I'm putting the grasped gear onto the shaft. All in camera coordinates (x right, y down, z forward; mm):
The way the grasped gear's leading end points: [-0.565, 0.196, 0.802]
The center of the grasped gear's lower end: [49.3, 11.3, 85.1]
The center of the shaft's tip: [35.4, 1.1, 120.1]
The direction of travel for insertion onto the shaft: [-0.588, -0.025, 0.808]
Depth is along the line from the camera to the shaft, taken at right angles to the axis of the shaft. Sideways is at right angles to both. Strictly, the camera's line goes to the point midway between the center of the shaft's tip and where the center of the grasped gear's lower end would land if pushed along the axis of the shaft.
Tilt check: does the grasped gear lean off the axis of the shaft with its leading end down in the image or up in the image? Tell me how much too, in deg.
12.6° down
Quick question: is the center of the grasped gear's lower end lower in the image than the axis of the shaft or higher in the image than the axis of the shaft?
Lower
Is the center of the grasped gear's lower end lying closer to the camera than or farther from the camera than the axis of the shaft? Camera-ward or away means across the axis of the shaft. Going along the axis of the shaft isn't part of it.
Closer
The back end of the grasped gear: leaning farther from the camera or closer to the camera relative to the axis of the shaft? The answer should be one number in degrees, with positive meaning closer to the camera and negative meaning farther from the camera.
1.9
